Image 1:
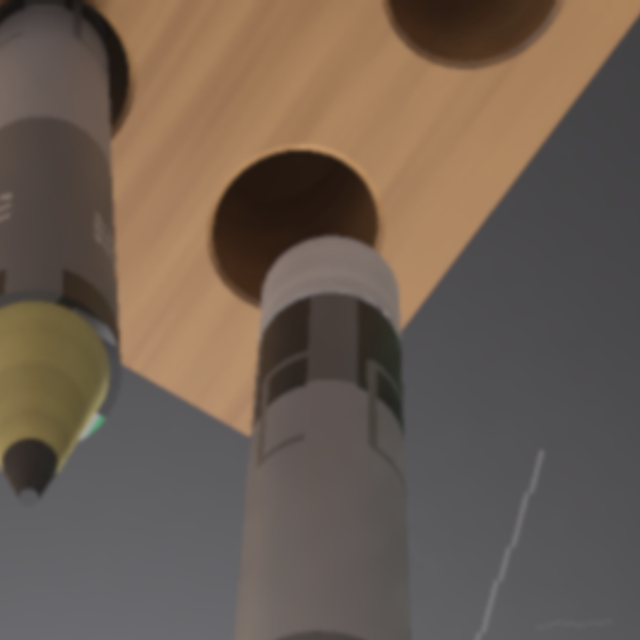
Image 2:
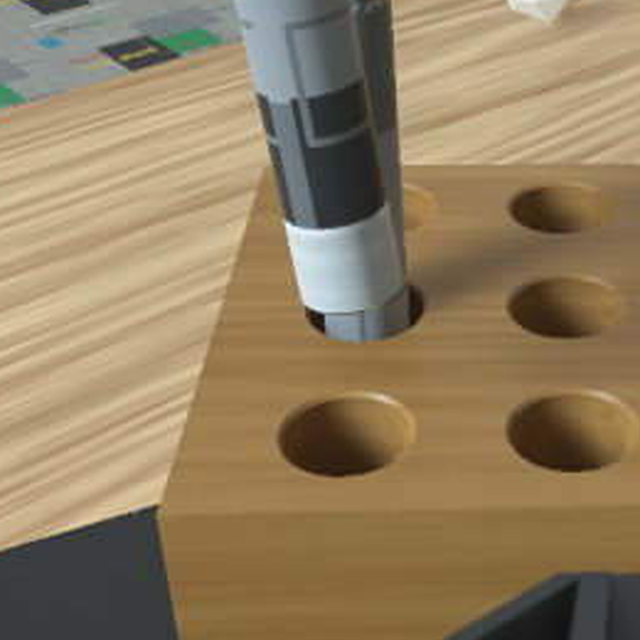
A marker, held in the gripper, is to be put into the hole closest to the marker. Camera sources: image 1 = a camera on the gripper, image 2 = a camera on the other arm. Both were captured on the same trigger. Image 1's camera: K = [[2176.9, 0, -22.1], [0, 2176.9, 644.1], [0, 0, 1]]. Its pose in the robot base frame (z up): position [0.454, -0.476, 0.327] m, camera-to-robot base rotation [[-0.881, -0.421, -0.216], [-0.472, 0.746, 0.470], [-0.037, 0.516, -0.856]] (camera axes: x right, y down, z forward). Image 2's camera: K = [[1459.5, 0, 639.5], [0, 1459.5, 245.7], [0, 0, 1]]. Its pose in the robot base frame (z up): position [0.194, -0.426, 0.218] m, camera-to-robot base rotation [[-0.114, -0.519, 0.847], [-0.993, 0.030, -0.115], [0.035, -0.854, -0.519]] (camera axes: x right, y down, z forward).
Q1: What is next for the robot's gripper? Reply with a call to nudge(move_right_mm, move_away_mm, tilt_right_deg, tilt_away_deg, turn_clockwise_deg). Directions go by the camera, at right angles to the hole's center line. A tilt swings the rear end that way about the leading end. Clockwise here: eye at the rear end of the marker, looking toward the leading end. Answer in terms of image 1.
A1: nudge(-2.1, 1.8, 7, -2, 0)
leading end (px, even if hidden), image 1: (330, 296)
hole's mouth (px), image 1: (295, 231)
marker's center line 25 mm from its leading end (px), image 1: (327, 402)
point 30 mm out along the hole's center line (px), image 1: (318, 326)
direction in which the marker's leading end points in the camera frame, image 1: [0.14, -0.57, 0.81]
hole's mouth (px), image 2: (346, 432)
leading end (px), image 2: (353, 292)
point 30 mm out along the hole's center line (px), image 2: (333, 275)
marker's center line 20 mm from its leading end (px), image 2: (328, 174)
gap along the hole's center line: 26.9 mm
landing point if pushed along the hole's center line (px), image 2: (364, 432)
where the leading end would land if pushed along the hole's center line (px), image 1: (308, 213)
